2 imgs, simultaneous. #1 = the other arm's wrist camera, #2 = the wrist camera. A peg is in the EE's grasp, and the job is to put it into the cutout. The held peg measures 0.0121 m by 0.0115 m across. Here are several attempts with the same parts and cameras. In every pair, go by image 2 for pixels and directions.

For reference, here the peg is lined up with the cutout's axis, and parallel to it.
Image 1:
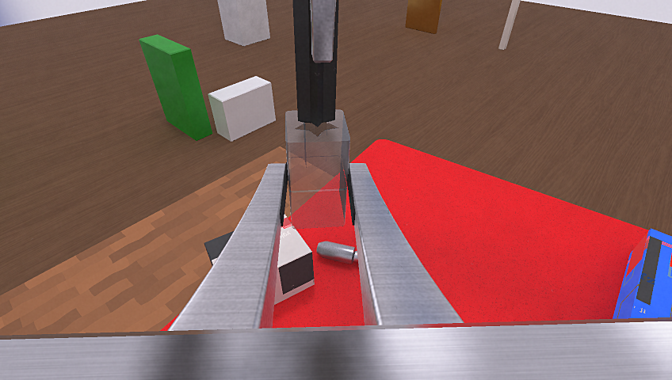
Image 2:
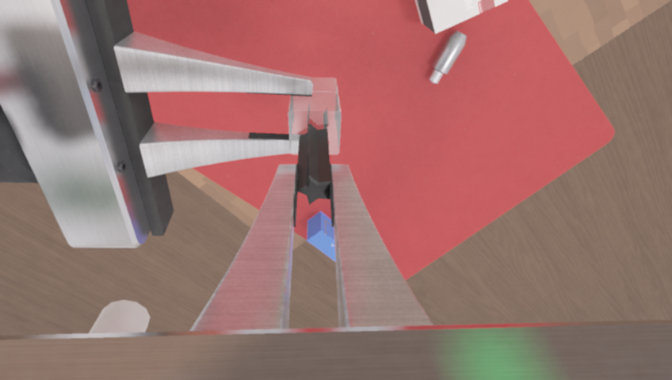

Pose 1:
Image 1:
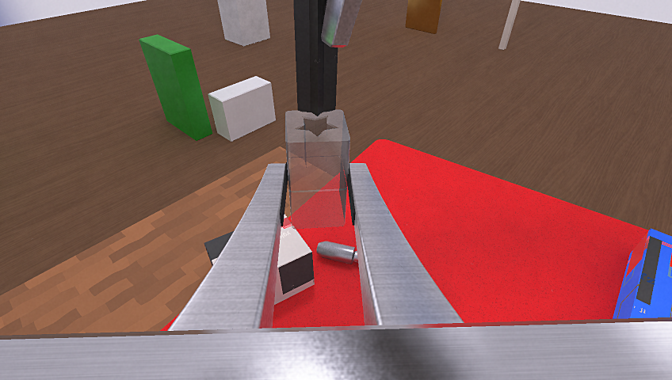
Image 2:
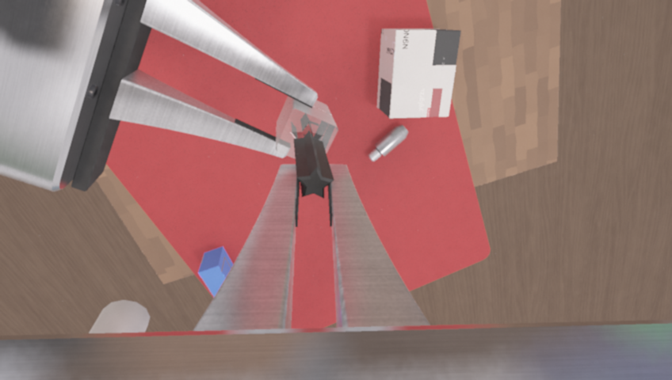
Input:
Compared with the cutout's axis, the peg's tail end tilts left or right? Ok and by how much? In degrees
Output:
0.2 deg left
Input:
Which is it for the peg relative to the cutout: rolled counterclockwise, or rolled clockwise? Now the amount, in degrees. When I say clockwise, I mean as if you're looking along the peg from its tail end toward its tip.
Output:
0.0 deg
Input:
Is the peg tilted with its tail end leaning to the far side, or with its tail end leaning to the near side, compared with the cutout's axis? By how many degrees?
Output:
0.2 deg to the far side
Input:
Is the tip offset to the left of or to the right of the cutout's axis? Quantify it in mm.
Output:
0 mm

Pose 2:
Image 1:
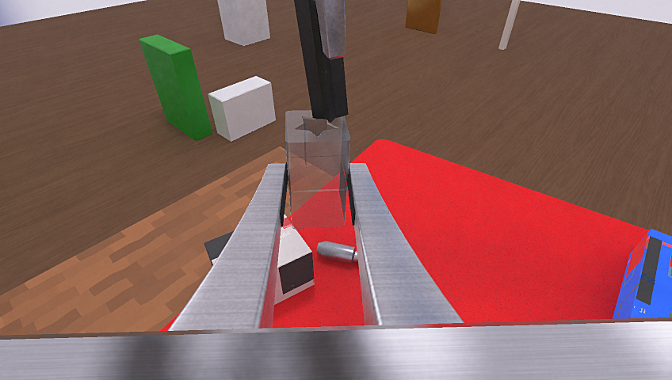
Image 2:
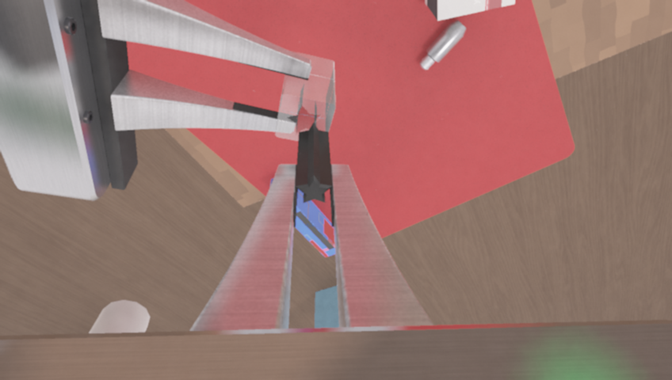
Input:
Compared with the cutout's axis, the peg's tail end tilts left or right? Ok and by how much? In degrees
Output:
1.2 deg right
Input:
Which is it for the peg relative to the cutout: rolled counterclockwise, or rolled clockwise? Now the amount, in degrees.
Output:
5.6 deg clockwise
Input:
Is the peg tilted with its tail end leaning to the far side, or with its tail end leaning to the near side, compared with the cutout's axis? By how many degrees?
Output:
7.4 deg to the near side
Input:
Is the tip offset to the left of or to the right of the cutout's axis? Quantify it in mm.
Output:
4 mm right
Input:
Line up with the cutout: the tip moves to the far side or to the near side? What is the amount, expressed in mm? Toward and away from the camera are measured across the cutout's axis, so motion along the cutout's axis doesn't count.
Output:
6 mm to the near side

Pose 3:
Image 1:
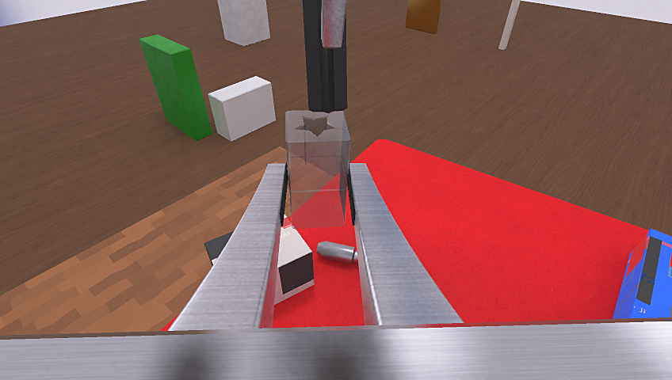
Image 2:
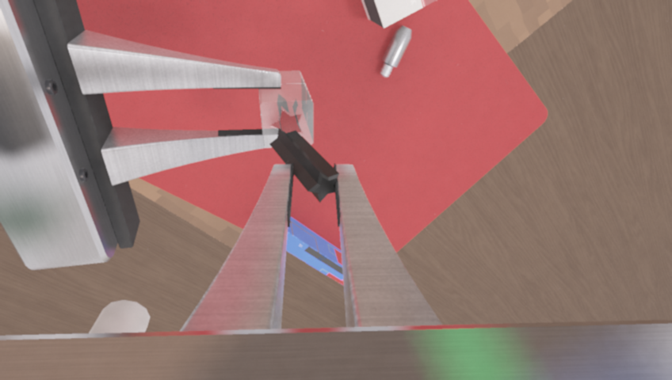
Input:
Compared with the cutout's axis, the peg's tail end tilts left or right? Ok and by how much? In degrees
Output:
16.2 deg right
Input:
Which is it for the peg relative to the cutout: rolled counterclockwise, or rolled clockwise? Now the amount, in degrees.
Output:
0.0 deg
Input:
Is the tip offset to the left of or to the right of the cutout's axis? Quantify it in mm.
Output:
3 mm left
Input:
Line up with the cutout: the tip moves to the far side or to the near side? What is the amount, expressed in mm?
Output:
3 mm to the near side
